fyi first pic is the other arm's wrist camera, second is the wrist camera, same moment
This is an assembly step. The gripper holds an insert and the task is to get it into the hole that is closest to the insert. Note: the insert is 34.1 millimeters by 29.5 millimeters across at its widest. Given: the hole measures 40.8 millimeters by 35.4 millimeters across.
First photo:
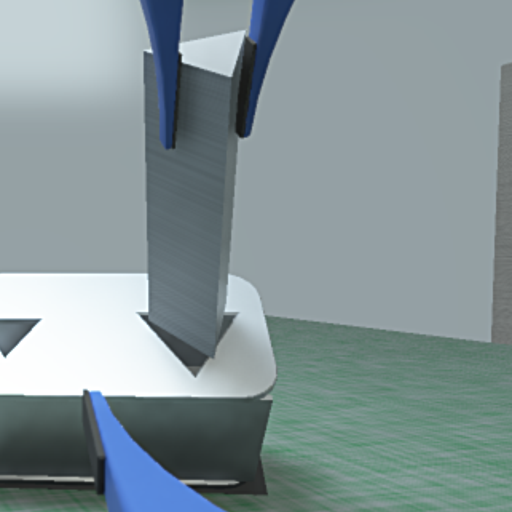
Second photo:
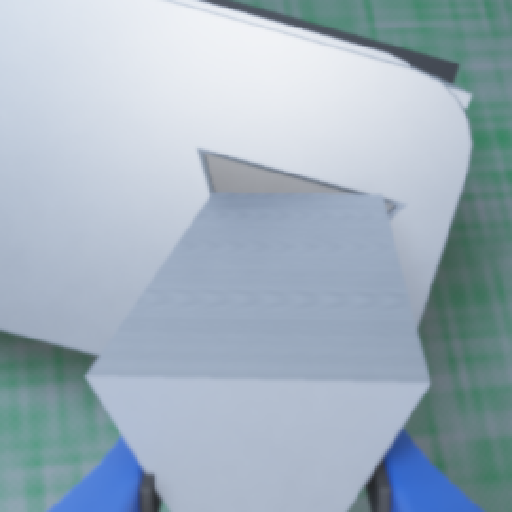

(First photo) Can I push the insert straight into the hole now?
No. Swing the insert's rear end 3.3° right, pivoting on its tip. Turn it 15.2° clockwise, as seen from its rear end. Move the insert 2.2 mm left. Then guide it straight in.
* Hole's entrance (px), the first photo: (189, 332)
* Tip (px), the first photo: (196, 326)
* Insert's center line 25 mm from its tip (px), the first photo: (197, 280)
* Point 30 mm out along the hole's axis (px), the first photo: (196, 276)
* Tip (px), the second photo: (296, 241)
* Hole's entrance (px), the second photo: (285, 235)
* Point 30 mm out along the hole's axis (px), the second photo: (287, 270)
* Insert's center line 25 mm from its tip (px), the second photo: (291, 269)
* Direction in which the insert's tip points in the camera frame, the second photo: [0.06, -0.22, 0.97]
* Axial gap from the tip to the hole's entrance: 3.3 mm
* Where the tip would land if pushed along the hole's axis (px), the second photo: (296, 238)
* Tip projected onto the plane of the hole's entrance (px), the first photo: (195, 332)
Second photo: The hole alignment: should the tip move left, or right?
Left
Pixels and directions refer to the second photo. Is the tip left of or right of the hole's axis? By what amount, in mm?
2.2 mm right
